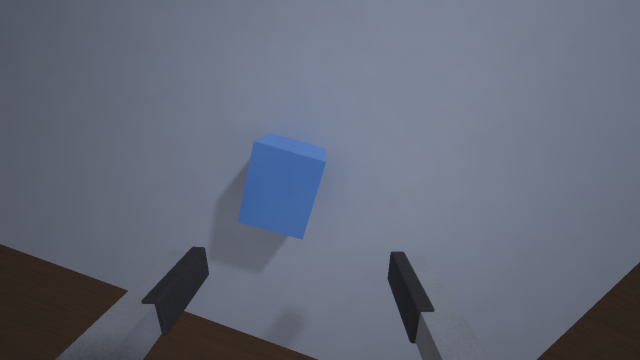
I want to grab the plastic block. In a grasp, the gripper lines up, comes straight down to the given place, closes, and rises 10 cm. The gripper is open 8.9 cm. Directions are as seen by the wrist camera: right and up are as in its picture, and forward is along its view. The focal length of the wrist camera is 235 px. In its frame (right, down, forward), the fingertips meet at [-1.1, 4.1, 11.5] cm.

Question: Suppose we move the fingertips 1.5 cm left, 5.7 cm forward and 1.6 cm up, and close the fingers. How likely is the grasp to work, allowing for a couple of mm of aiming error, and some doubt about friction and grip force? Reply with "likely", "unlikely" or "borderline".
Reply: borderline
